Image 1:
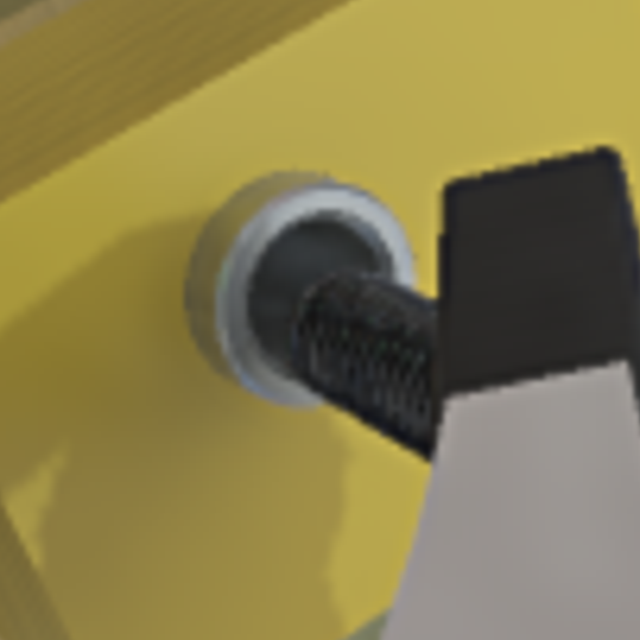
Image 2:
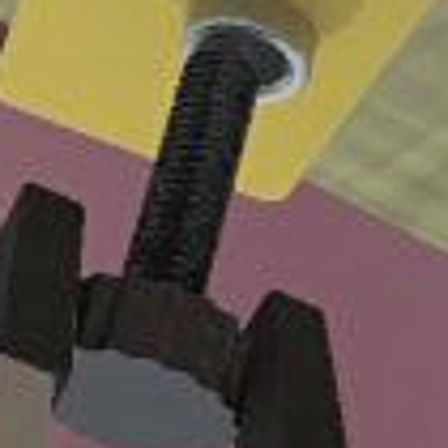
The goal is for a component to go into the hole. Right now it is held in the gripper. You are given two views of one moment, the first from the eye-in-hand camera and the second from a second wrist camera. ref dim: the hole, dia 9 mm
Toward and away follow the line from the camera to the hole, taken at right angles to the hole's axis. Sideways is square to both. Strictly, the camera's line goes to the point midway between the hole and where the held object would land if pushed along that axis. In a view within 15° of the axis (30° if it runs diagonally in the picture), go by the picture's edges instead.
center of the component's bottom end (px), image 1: [343, 332]
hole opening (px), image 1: [321, 297]
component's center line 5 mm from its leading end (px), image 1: [385, 354]
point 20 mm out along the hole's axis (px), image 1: [516, 381]
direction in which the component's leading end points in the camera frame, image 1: [-0.46, -0.17, 0.87]
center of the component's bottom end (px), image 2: [223, 71]
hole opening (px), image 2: [242, 64]
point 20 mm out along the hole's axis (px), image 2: [193, 234]
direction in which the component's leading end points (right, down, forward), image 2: [0.24, -0.80, 0.55]
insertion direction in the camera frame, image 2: [0.26, -0.82, 0.51]
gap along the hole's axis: 2 mm
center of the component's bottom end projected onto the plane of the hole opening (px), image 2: [227, 56]
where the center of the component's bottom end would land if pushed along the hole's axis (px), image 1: [327, 324]
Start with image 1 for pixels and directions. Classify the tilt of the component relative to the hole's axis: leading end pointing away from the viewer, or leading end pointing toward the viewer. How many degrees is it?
2.1 degrees away
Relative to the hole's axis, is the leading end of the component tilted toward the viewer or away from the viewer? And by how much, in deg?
2.1 degrees away
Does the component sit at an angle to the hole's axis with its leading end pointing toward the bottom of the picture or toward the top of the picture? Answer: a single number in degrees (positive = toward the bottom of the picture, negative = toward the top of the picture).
-2.1
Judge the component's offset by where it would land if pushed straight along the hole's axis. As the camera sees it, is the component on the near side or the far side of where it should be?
the far side
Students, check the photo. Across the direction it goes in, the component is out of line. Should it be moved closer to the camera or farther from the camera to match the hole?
Closer
